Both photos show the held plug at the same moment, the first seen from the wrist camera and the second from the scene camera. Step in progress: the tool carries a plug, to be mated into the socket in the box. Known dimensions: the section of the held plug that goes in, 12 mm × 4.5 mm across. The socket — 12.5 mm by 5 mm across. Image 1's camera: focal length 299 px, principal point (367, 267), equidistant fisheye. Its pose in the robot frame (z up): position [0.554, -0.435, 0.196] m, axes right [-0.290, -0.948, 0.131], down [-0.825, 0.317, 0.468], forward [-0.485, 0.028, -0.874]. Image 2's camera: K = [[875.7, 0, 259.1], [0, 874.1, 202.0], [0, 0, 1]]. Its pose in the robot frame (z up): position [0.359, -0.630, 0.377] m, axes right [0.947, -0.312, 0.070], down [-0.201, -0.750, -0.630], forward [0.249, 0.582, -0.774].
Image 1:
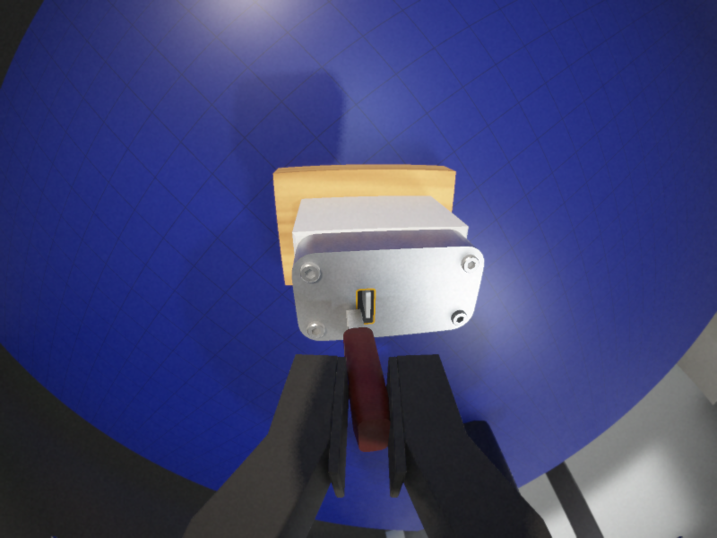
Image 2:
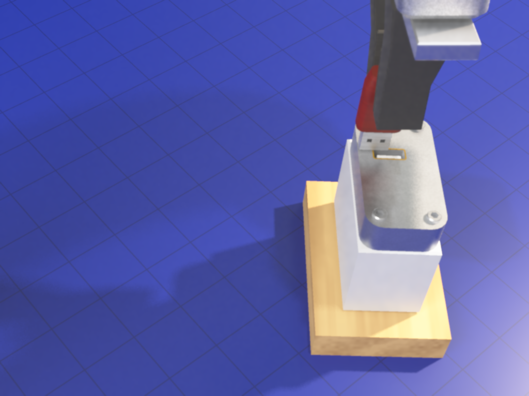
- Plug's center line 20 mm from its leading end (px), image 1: (361, 370)
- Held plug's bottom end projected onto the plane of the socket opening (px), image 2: (372, 146)
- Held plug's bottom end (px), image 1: (354, 324)
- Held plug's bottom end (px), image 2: (372, 146)
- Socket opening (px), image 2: (389, 153)
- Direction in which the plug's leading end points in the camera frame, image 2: [-0.07, 0.62, 0.78]
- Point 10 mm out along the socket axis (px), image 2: (393, 136)
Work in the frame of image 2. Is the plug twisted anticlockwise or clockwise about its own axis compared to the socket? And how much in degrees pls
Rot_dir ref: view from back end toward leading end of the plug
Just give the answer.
Anticlockwise, 0.8°
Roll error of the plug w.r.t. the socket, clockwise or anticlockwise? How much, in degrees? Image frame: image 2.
Anticlockwise, 0.8°
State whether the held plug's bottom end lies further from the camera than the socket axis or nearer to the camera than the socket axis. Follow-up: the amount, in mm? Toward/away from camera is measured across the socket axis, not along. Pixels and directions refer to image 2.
Further, 1.8 mm
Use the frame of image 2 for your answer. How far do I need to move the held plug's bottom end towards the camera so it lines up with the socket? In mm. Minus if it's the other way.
1.8
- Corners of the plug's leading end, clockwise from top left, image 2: (357, 141), (387, 142), (388, 150), (358, 149)
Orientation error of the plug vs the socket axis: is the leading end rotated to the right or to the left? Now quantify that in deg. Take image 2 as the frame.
Left, 0.1°
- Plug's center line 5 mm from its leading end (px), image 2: (375, 137)
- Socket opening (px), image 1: (365, 307)
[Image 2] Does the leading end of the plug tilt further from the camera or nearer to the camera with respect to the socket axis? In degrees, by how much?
Further, 0.5°
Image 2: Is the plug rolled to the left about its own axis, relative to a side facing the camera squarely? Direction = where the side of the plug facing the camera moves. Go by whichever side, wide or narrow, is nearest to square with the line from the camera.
No
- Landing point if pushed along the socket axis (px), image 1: (353, 324)
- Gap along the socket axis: 0.2 mm
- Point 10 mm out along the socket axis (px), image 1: (370, 327)
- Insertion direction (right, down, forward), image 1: [-0.13, -0.47, 0.87]
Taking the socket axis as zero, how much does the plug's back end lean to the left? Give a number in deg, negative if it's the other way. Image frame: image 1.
-0.5
